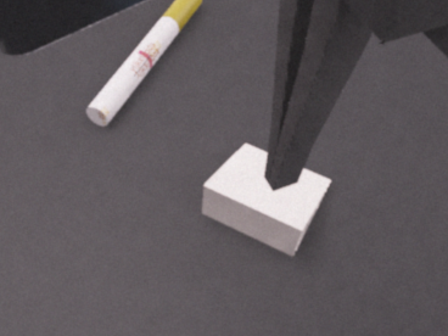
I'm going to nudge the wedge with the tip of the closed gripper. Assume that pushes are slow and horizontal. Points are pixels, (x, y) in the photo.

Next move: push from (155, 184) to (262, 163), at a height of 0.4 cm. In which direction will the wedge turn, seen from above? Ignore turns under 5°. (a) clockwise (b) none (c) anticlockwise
a
